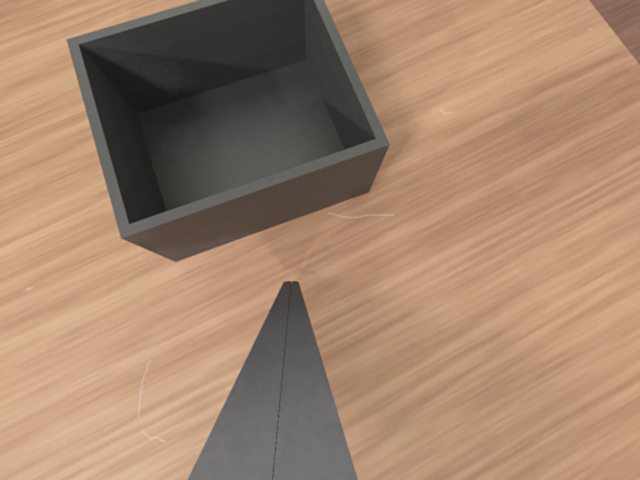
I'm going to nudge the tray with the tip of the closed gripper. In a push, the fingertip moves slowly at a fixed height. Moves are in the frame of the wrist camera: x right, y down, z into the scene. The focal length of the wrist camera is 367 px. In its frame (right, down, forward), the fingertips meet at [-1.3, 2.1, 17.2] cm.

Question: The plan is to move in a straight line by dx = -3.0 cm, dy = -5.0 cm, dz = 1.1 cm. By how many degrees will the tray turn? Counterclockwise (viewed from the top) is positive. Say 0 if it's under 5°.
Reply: -13

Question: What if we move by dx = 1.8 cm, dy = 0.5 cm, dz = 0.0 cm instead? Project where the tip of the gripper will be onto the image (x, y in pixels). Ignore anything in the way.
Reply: [330, 296]
